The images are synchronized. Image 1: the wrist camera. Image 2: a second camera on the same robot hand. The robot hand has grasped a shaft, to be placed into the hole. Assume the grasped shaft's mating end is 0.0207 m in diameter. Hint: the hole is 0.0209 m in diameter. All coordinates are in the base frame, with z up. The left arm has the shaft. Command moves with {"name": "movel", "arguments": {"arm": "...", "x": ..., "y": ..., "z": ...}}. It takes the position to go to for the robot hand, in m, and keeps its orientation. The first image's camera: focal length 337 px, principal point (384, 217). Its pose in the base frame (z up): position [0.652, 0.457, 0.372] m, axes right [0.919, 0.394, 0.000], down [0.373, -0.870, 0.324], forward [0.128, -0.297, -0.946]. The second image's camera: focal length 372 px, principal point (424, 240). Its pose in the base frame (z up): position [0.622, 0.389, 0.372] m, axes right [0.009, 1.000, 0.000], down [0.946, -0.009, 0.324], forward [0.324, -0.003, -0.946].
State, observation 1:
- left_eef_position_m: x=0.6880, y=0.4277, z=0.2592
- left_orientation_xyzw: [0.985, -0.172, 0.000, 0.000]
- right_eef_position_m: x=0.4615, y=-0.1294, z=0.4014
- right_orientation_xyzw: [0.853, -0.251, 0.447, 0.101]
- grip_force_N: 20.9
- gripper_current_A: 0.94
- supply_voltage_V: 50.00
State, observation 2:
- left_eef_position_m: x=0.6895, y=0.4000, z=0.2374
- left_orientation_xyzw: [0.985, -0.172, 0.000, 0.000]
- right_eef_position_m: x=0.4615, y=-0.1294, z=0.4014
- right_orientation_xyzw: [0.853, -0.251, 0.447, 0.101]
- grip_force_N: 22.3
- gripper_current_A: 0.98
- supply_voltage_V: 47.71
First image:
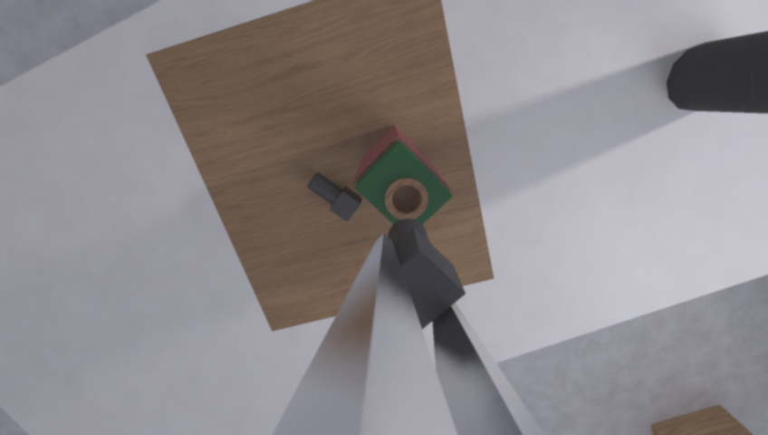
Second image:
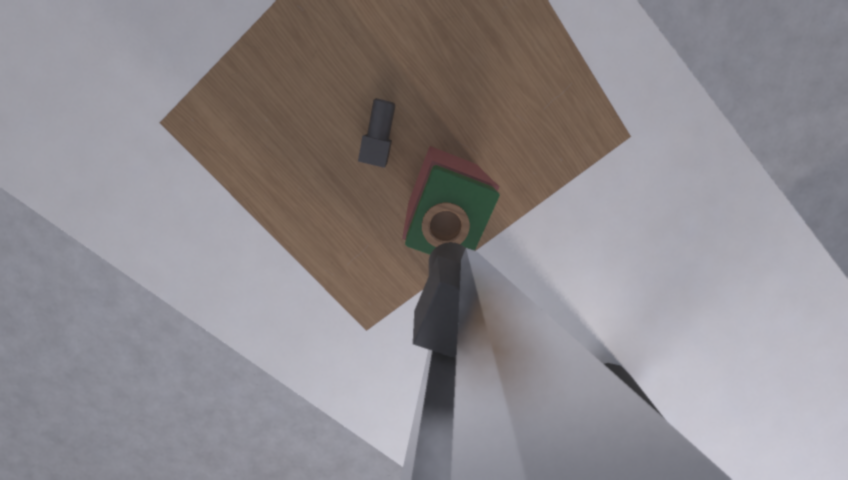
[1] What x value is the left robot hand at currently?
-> 0.6895 m
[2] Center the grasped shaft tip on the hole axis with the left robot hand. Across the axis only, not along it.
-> {"name": "movel", "arguments": {"arm": "left", "x": 0.6930, "y": 0.4018, "z": 0.2374}}
